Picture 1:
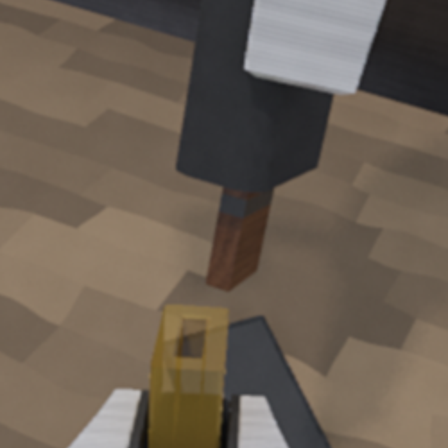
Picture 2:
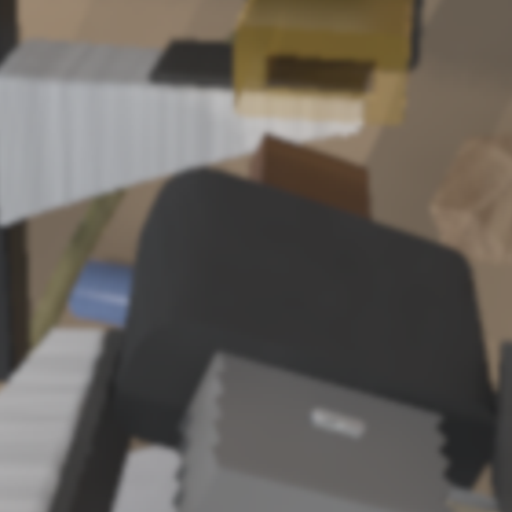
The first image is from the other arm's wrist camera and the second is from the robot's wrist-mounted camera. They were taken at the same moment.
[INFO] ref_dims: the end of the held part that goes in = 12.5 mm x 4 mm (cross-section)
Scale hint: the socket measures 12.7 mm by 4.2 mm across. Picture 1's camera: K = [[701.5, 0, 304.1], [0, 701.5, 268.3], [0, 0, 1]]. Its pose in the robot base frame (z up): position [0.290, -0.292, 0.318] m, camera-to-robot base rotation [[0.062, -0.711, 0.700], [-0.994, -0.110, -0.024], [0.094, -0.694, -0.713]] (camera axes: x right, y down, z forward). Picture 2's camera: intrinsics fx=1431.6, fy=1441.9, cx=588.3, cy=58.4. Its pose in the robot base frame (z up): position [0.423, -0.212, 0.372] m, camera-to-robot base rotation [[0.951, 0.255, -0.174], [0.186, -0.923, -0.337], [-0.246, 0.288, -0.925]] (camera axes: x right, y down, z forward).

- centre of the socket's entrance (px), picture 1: (192, 335)
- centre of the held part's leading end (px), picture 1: (232, 278)
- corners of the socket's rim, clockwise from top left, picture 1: (183, 315), (207, 317), (202, 356), (175, 355)
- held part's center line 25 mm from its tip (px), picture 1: (261, 126)
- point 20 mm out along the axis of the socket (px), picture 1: (197, 226)
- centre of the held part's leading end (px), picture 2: (309, 162)
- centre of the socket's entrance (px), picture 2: (320, 76)
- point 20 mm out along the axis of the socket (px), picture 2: (304, 146)
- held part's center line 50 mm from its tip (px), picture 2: (314, 485)
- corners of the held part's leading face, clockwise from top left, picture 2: (266, 131), (365, 166), (351, 193), (252, 159)
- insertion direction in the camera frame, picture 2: [-0.09, -0.36, 0.93]
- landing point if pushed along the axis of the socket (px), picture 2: (318, 122)
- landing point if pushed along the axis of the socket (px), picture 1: (227, 337)

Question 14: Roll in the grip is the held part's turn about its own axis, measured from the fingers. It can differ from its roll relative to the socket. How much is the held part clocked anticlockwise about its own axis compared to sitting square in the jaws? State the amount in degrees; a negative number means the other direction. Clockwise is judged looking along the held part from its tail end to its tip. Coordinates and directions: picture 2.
-22

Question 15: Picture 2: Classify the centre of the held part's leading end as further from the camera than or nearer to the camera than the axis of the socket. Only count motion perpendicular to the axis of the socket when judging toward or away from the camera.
further

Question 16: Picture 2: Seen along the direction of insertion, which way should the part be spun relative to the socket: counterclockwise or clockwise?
It should be spun counterclockwise.

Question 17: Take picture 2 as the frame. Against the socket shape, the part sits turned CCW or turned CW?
CW

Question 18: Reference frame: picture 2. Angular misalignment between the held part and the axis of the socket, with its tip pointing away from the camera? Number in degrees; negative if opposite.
-5

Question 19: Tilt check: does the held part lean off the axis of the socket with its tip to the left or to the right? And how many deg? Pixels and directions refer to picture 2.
left, 7°

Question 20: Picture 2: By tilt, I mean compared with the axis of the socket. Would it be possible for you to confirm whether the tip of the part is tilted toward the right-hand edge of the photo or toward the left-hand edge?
It is tilted toward the left-hand edge.
